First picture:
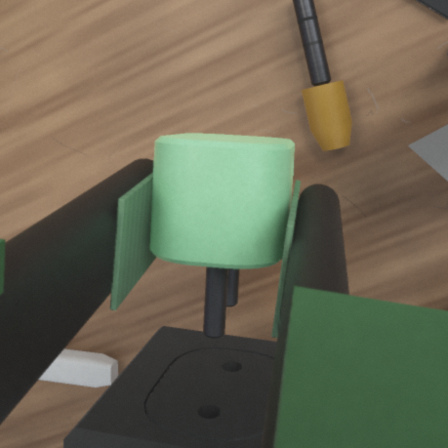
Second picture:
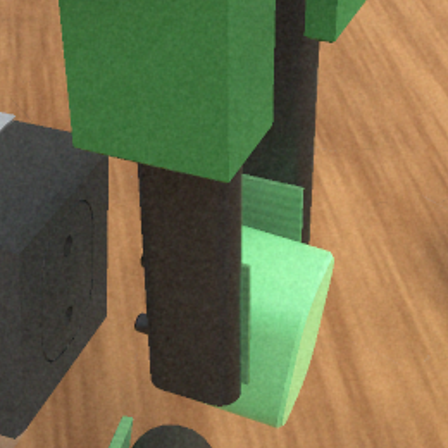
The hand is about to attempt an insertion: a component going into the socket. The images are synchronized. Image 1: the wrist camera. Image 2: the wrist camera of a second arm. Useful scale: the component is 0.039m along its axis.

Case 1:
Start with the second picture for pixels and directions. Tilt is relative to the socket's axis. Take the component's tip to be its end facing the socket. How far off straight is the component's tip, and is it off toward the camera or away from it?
3.2°, toward the camera
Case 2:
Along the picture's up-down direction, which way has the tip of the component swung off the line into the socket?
Upward
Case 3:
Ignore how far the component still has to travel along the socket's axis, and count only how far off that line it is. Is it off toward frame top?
Yes
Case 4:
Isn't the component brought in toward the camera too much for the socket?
Yes
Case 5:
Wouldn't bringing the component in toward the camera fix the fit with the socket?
No
